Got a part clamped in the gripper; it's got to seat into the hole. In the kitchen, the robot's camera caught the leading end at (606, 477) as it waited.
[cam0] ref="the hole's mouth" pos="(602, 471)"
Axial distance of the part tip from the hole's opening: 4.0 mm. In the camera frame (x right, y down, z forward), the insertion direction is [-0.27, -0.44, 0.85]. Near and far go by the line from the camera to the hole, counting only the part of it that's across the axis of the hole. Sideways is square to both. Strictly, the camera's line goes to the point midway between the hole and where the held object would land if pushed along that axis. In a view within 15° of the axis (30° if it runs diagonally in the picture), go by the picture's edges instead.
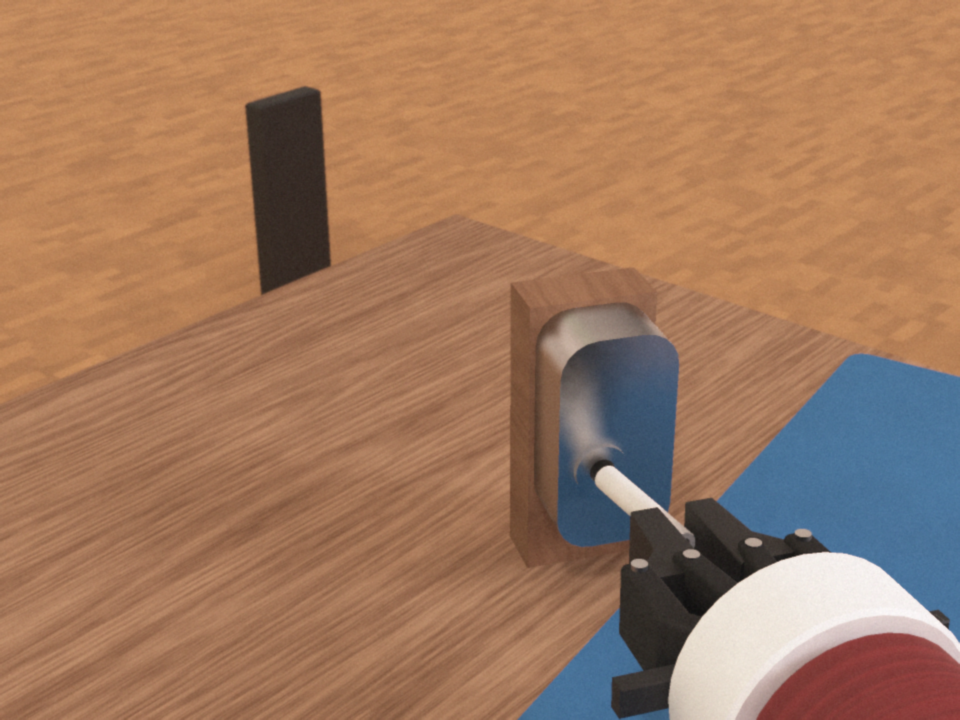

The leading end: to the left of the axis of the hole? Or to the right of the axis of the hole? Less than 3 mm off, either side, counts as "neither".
neither
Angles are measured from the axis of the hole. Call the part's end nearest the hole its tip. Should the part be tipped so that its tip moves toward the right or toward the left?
Its tip should move toward the right.
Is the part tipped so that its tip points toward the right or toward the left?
Its tip points toward the left.
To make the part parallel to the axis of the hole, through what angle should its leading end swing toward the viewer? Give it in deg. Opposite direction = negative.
0
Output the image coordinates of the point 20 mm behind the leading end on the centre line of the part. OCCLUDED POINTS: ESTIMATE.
(637, 505)
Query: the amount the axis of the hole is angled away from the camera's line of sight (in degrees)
38°
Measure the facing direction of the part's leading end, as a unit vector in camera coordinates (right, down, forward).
[-0.40, -0.34, 0.85]
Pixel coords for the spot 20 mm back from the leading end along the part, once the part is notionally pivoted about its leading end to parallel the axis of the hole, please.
(629, 511)
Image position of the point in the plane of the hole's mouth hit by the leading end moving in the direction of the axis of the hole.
(602, 471)
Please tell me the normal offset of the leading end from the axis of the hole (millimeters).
0.1 mm
